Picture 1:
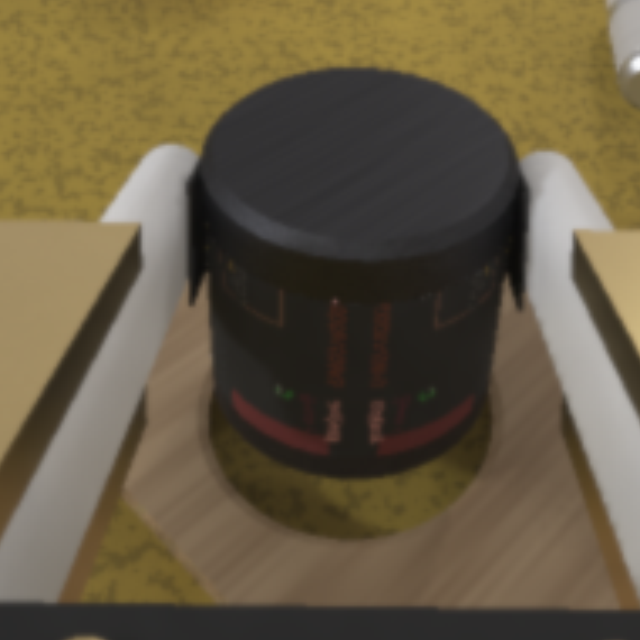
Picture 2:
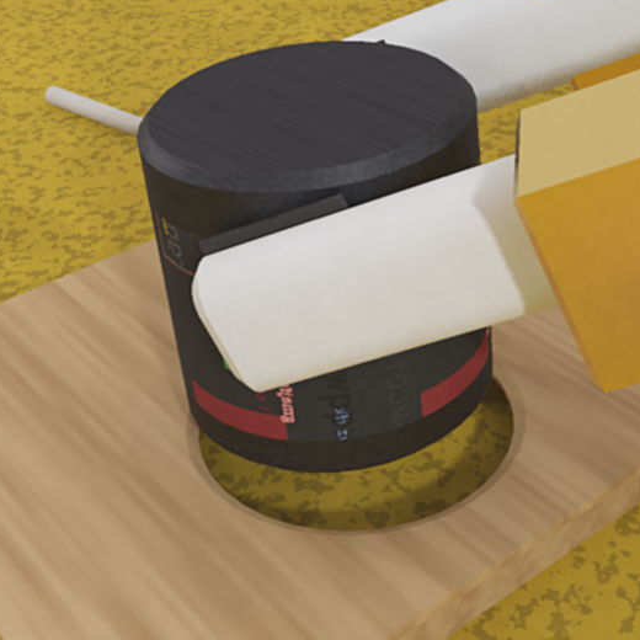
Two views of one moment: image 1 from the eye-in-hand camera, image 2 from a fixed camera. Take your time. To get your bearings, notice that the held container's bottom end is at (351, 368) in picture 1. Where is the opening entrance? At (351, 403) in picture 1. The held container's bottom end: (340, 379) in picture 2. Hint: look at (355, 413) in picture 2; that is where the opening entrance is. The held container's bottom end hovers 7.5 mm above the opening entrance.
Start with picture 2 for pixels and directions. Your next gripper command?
Swing the held container's top 3° to the right, pivoting on its lower end. Shift the held container 2.1 mm to the right. Then slide it straight in.
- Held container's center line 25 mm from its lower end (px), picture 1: (355, 269)
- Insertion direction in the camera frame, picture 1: [-0.03, 0.83, 0.56]
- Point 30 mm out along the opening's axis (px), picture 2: (345, 267)
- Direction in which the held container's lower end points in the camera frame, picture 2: [0.10, 0.89, 0.45]
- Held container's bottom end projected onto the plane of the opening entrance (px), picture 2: (342, 413)
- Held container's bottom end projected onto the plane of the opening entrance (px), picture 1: (350, 394)
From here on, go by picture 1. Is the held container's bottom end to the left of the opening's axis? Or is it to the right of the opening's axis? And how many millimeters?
0.1 mm left
